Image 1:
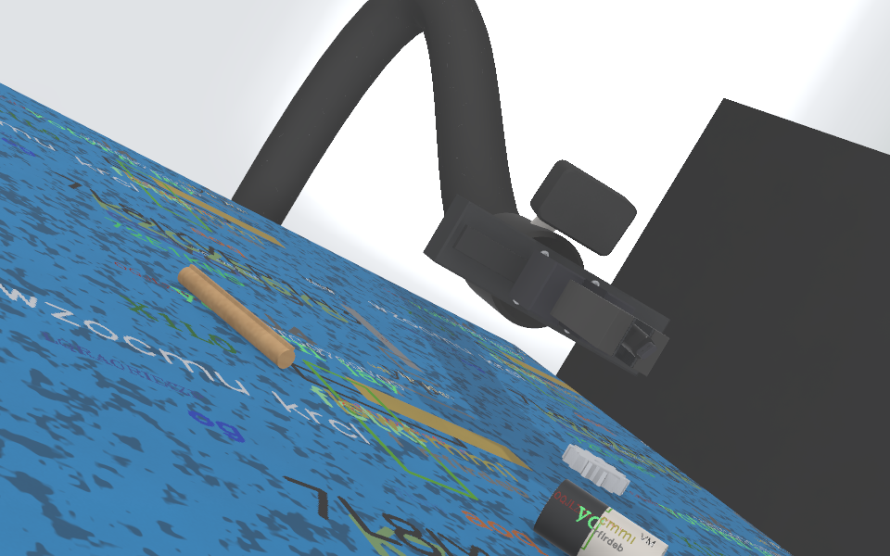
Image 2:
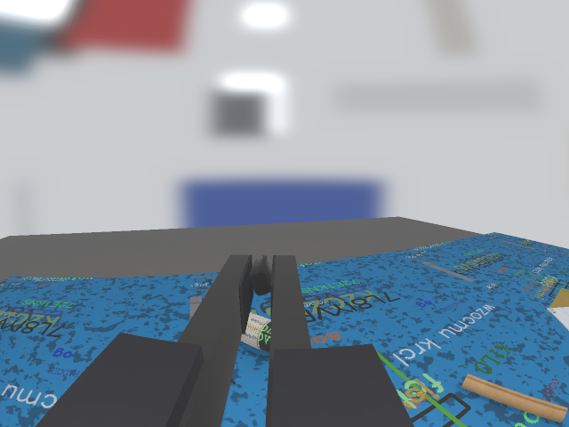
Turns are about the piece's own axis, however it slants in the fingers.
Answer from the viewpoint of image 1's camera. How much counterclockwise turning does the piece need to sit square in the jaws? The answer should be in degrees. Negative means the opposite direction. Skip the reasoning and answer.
22.4
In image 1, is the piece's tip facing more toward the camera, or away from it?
Toward
